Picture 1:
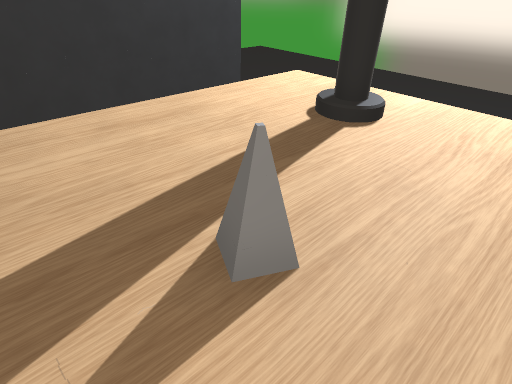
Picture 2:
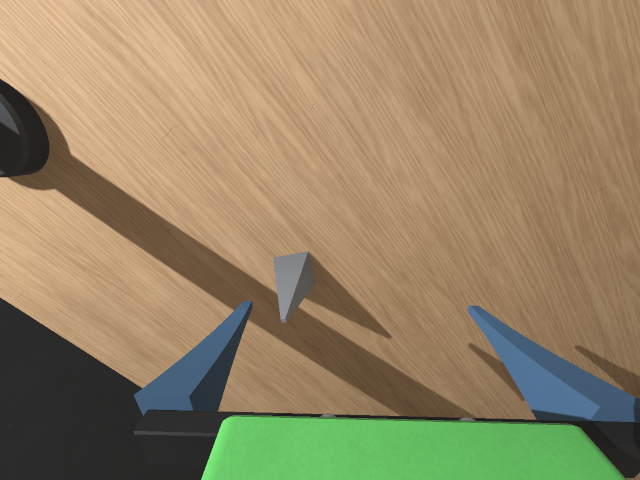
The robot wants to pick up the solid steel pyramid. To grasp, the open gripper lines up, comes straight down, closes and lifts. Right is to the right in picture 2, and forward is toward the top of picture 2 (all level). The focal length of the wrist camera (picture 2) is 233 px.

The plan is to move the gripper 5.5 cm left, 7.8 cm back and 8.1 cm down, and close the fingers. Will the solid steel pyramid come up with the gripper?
No.

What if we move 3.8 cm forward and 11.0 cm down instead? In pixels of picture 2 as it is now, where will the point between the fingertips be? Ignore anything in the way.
(345, 188)

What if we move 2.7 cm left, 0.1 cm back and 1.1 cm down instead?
(307, 294)
